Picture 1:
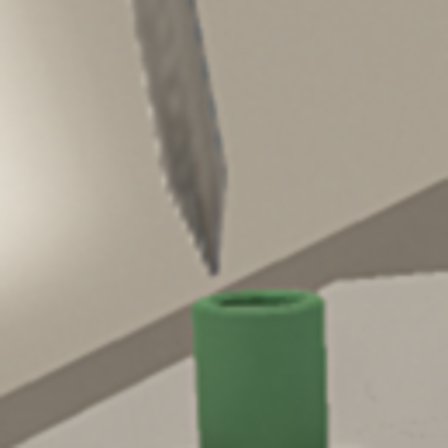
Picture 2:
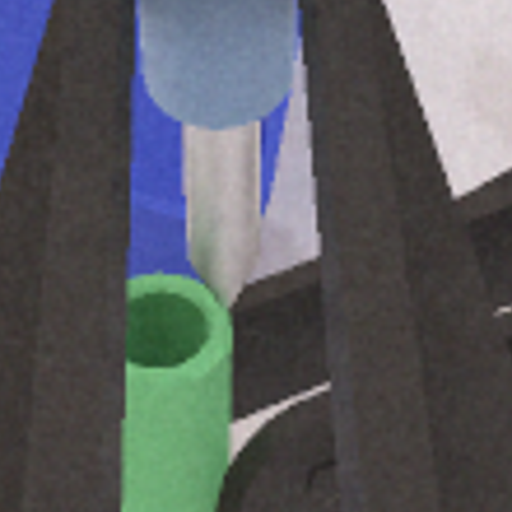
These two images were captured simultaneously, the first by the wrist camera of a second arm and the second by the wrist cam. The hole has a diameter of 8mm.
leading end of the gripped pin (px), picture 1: (214, 276)
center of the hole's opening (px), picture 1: (258, 298)
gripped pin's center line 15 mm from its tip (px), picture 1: (181, 103)
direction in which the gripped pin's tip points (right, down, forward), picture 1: [0.18, 0.98, 0.07]
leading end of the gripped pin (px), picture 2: (225, 305)
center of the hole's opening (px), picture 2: (159, 325)
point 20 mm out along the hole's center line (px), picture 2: (155, 151)
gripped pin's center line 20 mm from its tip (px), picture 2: (221, 170)
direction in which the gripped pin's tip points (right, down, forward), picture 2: [0.00, 0.70, 0.71]
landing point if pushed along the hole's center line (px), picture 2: (225, 328)
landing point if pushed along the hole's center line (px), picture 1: (215, 308)
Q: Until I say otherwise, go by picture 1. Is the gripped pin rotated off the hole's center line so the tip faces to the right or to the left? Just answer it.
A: right
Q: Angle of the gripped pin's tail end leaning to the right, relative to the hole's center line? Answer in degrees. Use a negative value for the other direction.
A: -8
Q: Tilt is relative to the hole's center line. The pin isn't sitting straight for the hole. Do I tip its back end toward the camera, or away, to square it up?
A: Toward
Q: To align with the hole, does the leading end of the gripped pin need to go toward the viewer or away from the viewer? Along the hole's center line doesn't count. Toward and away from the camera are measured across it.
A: away
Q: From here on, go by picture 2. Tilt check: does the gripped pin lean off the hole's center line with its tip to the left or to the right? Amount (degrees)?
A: 1 deg right
